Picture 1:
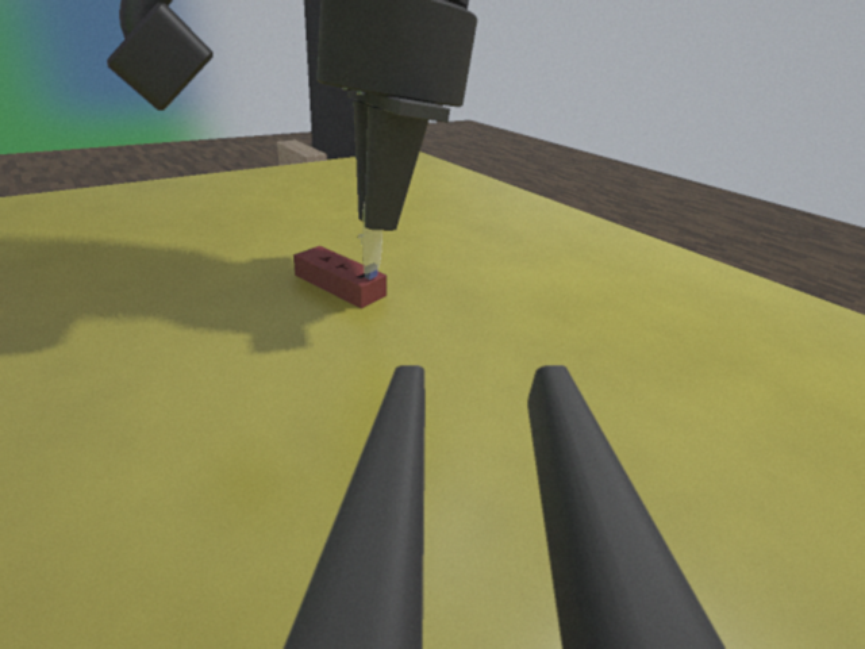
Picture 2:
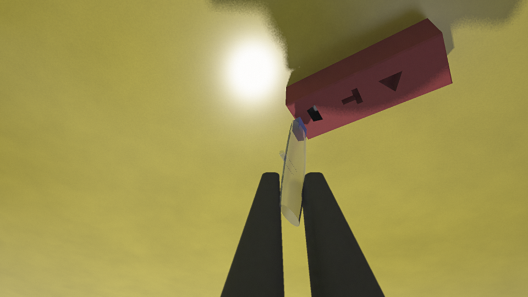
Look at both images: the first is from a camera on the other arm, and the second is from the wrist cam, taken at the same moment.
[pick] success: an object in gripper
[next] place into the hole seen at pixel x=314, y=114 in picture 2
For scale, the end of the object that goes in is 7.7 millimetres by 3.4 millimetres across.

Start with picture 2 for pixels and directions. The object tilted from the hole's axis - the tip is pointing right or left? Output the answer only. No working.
Right
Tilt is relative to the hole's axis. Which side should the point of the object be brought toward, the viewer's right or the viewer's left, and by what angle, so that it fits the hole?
The viewer's left, 5°
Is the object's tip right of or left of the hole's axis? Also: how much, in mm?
Left, 7 mm
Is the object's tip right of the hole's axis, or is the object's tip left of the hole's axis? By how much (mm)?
Left, 7 mm
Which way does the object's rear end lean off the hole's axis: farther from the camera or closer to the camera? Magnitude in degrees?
Closer, 1 deg
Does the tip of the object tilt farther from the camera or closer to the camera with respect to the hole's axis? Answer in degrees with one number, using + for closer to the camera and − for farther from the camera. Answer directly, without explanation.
-1
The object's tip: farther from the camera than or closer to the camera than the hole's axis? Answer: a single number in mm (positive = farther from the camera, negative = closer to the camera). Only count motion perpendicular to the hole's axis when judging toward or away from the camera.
3
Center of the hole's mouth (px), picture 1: (362, 275)
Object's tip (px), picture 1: (371, 276)
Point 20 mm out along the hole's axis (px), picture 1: (362, 245)
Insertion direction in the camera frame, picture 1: [-0.07, 0.84, 0.53]
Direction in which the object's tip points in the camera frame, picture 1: [-0.09, 0.79, 0.60]
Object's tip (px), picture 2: (299, 123)
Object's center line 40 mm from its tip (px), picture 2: (292, 193)
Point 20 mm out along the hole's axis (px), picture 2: (317, 144)
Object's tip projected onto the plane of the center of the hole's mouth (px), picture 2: (299, 121)
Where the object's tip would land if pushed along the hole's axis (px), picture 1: (371, 279)
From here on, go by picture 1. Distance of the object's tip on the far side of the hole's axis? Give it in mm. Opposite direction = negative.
-5
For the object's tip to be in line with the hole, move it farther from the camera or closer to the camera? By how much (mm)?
Farther, 5 mm
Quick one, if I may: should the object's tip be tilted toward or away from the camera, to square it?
Toward
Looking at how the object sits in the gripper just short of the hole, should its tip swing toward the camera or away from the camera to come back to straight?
Its tip should swing 5° toward the camera.
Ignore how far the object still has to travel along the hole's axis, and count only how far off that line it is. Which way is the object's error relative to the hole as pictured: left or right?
Right
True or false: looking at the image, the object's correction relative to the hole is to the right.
False
